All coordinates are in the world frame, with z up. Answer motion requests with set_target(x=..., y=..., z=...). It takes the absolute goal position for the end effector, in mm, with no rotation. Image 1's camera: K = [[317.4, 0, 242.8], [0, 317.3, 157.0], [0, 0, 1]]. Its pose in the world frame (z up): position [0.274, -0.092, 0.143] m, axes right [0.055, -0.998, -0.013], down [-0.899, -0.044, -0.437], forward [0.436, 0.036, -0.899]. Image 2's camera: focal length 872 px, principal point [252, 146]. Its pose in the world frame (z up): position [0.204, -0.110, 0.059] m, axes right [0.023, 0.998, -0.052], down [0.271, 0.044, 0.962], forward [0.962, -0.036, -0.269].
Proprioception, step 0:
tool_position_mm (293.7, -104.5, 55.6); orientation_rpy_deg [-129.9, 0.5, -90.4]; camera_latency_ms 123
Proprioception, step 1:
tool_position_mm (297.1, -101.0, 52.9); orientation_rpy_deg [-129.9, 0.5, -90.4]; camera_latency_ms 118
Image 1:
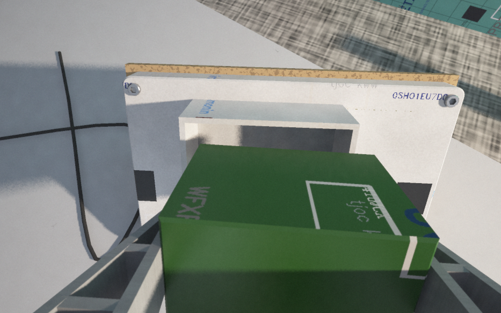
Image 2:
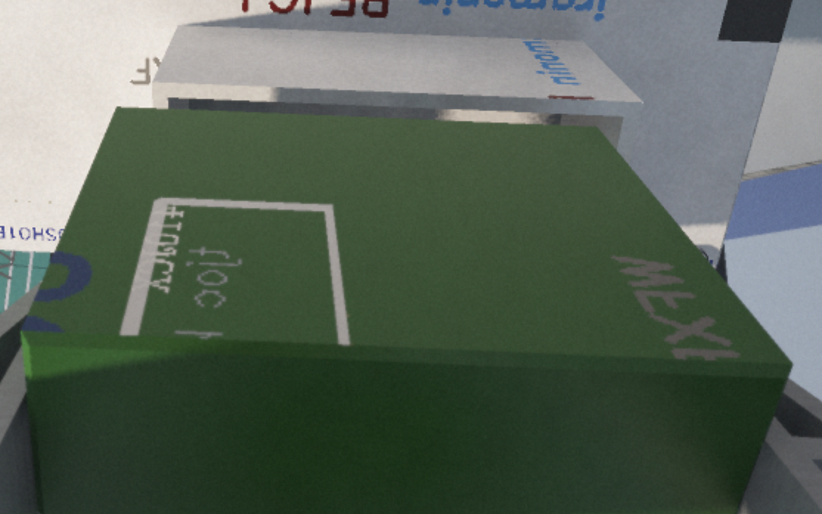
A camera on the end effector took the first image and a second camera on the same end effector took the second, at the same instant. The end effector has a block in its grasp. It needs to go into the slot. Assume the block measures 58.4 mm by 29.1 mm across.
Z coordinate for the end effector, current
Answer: 52.9

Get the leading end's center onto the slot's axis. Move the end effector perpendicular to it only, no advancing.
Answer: set_target(x=299.4, y=-95.1, z=55.6)

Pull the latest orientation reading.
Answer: [-129.9, 0.5, -90.4]
